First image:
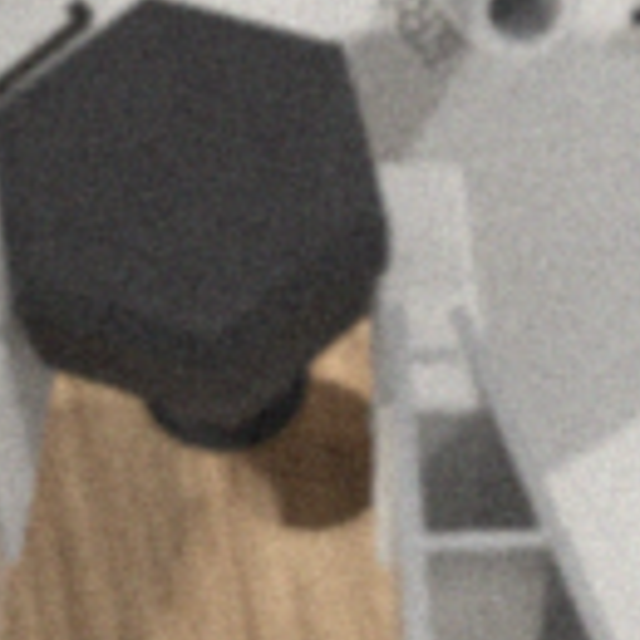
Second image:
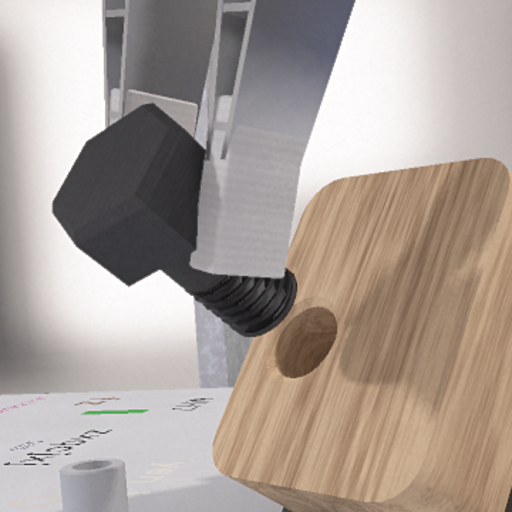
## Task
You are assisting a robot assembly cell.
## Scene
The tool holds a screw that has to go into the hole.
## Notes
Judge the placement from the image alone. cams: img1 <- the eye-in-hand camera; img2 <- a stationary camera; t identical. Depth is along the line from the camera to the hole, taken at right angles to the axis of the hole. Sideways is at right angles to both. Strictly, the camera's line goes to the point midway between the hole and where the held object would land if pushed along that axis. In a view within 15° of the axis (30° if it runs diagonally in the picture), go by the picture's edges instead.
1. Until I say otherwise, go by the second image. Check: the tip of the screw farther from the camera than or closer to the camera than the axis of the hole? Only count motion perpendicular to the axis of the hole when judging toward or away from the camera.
closer
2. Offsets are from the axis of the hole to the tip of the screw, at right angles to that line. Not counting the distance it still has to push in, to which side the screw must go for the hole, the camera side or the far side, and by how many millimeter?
To the far side, 10.2 mm.
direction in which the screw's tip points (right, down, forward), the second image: [0.55, 0.50, 0.67]
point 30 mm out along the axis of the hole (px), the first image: [321, 355]
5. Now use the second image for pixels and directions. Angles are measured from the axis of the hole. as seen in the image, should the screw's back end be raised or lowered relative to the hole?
it should be lowered.
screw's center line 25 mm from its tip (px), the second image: [198, 244]
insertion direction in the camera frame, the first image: [-0.03, 0.58, 0.81]
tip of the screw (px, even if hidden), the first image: [225, 373]
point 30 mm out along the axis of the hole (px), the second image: [222, 281]
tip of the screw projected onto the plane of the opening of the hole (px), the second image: [325, 347]
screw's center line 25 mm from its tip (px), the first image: [207, 290]
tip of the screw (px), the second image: [265, 303]
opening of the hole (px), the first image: [310, 446]
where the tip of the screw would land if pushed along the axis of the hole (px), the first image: [227, 443]
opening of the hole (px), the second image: [300, 338]
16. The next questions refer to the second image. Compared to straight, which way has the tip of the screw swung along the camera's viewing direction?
Away from the camera
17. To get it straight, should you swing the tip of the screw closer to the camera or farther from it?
closer
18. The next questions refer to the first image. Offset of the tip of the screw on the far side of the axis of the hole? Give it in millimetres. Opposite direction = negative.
0.1
